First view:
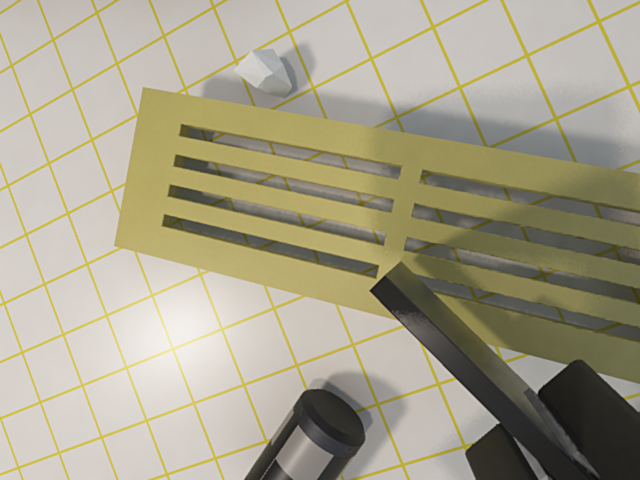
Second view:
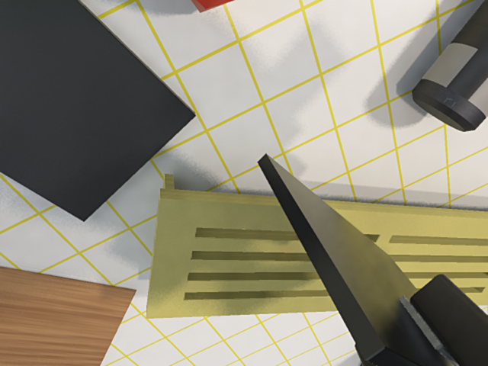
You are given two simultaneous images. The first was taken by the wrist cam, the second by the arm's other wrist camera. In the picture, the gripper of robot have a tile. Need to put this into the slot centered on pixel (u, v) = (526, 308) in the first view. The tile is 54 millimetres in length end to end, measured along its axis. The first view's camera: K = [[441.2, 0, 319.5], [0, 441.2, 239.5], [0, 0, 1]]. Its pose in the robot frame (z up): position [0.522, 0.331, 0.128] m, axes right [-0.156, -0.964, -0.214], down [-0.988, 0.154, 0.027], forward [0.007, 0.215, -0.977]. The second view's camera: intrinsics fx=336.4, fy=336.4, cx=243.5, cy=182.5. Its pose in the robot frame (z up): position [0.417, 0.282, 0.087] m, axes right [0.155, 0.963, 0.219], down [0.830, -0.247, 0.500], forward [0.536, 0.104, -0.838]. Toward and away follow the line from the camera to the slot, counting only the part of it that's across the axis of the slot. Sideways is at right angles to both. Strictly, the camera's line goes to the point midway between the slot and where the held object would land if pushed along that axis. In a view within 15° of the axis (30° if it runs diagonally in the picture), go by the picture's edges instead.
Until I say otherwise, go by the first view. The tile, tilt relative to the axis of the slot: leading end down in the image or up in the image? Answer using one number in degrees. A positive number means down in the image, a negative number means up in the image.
2
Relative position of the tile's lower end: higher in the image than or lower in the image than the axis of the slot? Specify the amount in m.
0.012 m lower
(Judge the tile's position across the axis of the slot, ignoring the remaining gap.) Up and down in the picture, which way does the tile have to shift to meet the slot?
Up
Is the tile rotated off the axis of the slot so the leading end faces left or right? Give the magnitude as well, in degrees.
1 degree right
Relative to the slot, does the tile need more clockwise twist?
No.
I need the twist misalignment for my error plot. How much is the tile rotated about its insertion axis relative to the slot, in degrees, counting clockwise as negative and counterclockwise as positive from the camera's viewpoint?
-32°
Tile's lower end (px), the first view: [494, 361]
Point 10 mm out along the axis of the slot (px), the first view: [536, 315]
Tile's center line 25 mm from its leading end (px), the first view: [515, 394]
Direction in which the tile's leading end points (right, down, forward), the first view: [0.22, 0.01, 0.97]
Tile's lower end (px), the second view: [333, 216]
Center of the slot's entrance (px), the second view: [295, 236]
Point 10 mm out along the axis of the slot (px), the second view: [305, 256]
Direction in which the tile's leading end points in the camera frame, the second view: [-0.23, -0.53, 0.82]
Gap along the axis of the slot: 0.007 m
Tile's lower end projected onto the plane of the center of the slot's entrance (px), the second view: [323, 203]
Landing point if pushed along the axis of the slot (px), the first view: [489, 353]
